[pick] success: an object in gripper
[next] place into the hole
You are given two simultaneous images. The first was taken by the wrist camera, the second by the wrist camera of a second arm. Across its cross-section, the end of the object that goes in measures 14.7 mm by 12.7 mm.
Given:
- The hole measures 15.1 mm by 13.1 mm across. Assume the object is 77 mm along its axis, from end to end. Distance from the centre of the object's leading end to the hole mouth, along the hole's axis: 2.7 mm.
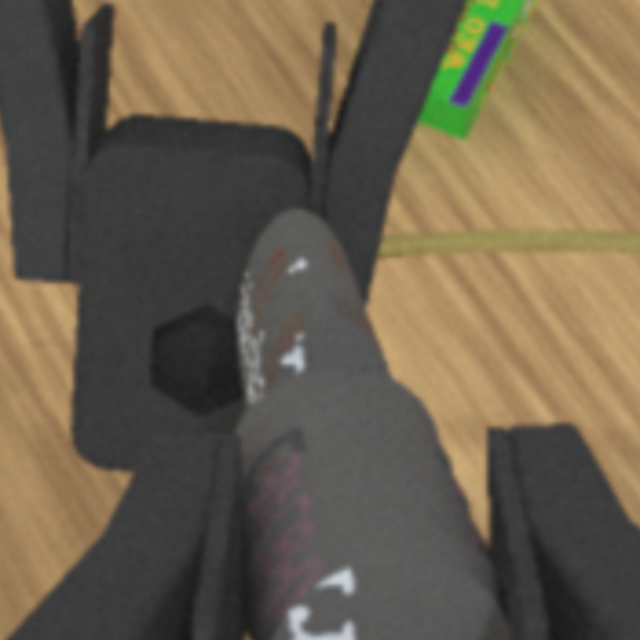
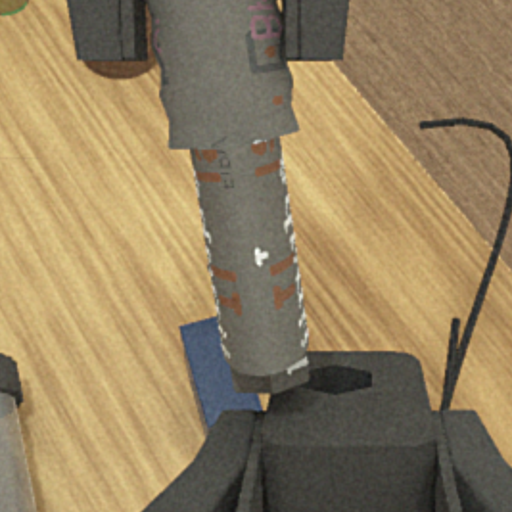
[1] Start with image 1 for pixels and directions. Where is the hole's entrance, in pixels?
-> (204, 361)
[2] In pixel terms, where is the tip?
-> (294, 320)
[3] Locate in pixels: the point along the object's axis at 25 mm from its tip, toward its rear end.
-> (317, 404)
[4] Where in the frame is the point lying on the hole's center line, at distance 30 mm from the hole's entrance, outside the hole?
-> (181, 468)
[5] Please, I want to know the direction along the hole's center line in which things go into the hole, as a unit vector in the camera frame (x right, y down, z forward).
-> [0.00, -0.23, 0.97]
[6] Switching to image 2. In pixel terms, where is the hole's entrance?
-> (335, 379)
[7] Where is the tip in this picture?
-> (271, 379)
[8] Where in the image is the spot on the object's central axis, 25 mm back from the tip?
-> (249, 236)
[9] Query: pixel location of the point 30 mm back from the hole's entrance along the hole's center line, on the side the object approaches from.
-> (334, 213)
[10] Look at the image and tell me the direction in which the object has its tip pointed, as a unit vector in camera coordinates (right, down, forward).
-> [0.12, 0.97, 0.22]
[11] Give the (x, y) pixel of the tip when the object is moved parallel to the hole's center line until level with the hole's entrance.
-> (271, 394)
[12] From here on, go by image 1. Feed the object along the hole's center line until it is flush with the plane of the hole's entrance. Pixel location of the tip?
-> (295, 312)
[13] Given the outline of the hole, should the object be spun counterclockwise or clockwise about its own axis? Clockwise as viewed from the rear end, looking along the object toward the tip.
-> Clockwise
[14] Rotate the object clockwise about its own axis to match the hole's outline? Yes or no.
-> Yes
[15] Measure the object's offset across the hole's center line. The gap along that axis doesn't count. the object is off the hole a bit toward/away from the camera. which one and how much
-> toward, 7.9 mm
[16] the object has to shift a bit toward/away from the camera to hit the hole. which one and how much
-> away, 7.9 mm
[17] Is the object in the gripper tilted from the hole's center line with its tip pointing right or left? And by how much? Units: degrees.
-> 7° left
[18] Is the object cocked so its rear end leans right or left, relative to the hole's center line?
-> Right
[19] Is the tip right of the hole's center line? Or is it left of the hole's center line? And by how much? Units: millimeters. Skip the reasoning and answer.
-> 10.2 mm right
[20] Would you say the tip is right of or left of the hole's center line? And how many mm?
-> 10.2 mm right
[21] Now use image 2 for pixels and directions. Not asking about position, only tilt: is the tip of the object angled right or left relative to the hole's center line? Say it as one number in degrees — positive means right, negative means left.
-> 7
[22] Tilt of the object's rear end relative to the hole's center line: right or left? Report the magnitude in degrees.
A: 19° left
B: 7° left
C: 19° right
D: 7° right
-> B
